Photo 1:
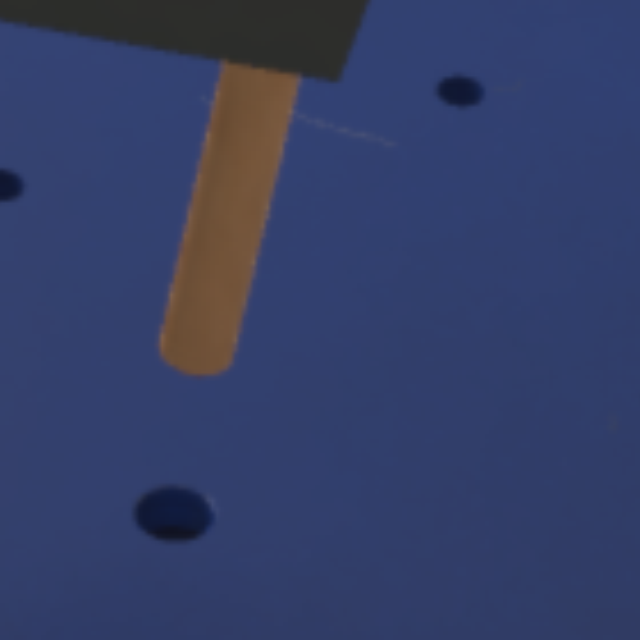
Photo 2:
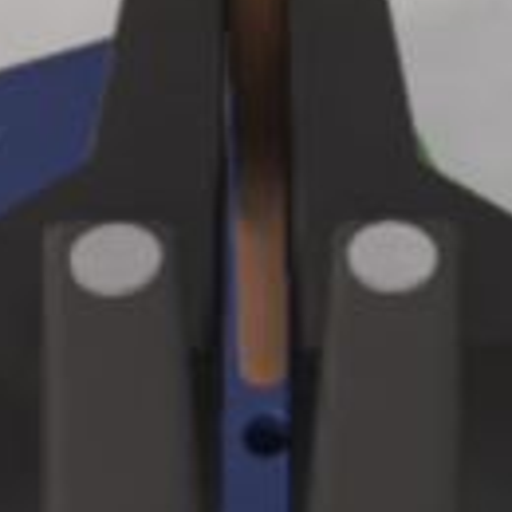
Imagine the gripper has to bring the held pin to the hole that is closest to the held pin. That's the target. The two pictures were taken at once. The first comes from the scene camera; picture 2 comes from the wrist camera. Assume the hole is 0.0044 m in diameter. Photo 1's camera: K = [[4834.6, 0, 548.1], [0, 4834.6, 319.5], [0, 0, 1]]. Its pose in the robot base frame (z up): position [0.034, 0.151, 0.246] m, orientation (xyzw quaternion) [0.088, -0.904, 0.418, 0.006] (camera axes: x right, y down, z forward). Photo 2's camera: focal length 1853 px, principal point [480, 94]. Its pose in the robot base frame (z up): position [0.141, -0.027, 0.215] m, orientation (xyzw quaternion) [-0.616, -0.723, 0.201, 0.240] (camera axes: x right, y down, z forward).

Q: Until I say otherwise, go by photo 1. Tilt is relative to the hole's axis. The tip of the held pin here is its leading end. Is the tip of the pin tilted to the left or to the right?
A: The tip is tilted to the left.
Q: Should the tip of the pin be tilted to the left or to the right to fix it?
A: The tip should be tilted to the right.
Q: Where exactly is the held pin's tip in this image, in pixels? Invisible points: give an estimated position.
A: [194, 358]
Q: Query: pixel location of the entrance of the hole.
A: [174, 512]
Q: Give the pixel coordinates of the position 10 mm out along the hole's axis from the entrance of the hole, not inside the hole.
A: [181, 377]
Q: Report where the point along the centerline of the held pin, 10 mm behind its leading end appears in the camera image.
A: [227, 215]
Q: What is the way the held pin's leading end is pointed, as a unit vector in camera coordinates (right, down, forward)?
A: [-0.22, 0.75, 0.62]
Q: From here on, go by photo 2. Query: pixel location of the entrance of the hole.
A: [266, 434]
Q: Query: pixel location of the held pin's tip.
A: [263, 369]
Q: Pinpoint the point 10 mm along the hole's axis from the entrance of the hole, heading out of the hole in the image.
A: [267, 382]
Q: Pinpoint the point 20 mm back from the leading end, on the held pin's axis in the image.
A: [260, 217]
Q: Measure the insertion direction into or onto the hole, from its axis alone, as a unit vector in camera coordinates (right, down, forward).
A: [-0.10, 0.59, 0.80]
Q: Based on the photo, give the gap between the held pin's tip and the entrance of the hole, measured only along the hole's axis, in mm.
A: 11
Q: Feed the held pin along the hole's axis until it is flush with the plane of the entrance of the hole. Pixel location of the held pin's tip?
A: [263, 427]
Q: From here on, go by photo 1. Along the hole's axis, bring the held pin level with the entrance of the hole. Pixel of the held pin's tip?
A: [186, 509]
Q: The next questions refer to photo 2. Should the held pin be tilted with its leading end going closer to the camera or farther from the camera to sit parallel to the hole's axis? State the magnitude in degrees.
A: 8 degrees farther
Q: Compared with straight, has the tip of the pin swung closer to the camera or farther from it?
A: closer
